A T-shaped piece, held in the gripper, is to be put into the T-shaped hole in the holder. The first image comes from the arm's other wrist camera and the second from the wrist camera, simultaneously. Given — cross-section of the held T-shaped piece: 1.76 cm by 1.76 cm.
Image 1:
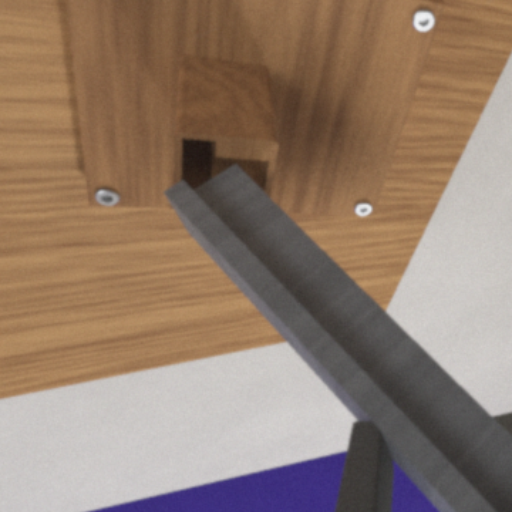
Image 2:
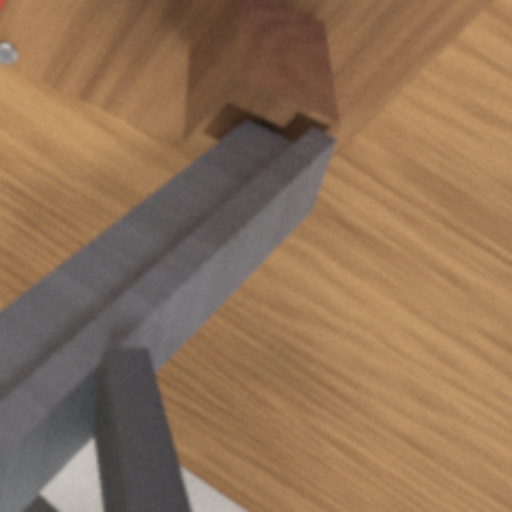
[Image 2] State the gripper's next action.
Tilt the T-shaped piece's back end 27° to the right and 18° away from the viewer, pivoting on its leading end. Twist it 21° clockwise, as seen from its back end. Shift the T-shaped piece 4.3 mm to the left. Then push it straight in.
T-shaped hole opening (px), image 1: (225, 173)
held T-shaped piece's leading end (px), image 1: (209, 192)
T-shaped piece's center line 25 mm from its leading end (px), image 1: (270, 257)
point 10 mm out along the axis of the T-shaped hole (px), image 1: (226, 200)
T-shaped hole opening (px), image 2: (258, 137)
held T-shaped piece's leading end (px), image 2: (281, 155)
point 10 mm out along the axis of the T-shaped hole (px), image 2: (259, 171)
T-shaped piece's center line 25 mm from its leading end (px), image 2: (220, 209)
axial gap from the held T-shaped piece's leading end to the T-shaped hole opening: 5.2 mm
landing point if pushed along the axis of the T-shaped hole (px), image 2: (280, 137)
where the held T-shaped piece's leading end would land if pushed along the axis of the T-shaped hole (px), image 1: (209, 178)

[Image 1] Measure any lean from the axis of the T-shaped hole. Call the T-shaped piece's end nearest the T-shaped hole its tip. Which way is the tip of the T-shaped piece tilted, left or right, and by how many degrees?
Left, 32 degrees

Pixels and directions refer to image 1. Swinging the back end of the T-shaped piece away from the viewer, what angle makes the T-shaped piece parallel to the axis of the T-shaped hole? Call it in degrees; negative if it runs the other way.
-1

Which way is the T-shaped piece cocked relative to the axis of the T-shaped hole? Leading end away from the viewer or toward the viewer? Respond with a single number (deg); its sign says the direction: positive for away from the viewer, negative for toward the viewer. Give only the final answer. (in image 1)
-1
